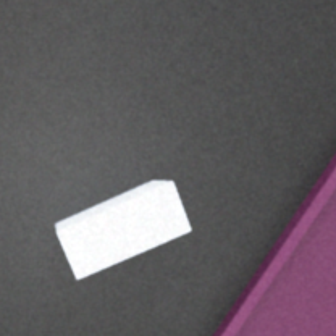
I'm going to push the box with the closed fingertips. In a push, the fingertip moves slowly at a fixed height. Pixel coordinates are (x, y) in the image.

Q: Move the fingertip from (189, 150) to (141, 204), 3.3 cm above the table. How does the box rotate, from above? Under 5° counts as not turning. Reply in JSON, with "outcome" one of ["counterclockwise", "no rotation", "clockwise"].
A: {"outcome": "no rotation"}
